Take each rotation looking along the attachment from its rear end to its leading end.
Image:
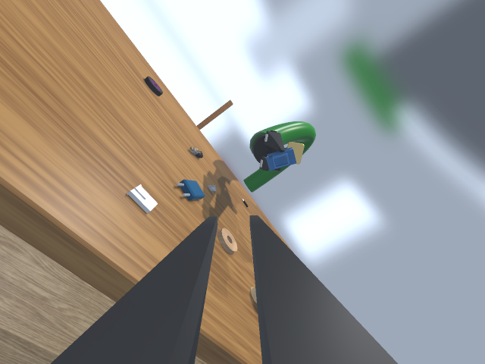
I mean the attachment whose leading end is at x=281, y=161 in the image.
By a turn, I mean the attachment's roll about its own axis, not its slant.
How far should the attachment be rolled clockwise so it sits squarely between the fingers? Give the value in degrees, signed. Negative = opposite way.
-27
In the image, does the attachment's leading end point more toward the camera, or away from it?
Toward
